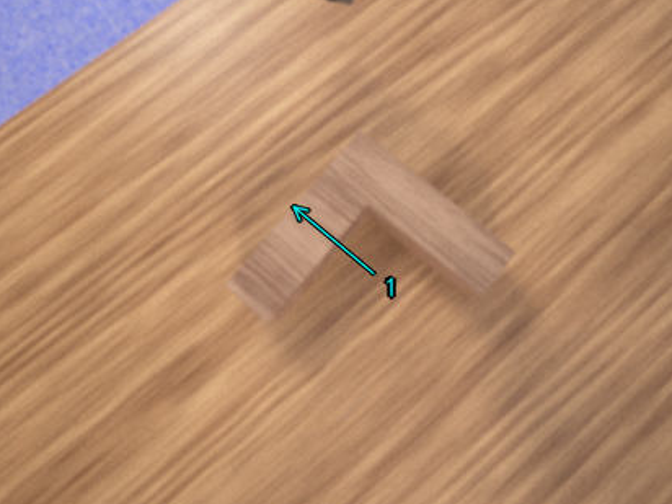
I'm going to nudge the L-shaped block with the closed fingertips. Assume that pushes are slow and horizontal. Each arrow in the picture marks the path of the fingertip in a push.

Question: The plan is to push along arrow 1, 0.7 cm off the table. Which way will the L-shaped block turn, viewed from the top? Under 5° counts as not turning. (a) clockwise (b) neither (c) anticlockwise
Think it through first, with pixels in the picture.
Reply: The push goes from (373, 273) to (293, 207).
In the picture, it goes mostly left.
The center of mass is at (367, 229).
The push's line passes below the center of mass.
Pushing left, below the center of mass, turns it clockwise.
Answer: a
